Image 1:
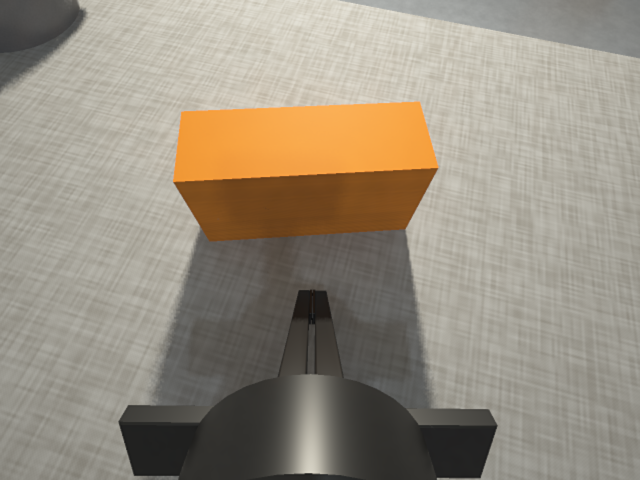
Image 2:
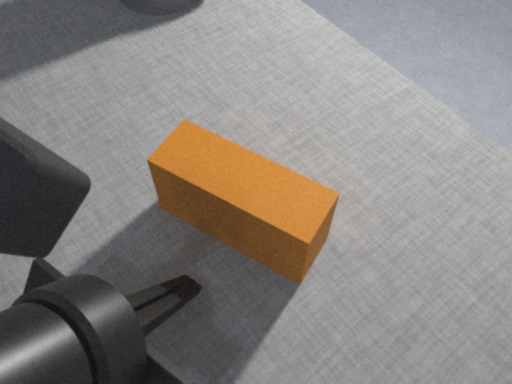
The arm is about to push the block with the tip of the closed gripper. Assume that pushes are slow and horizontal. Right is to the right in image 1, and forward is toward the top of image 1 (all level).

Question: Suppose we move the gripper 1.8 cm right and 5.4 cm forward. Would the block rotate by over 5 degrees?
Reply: Yes
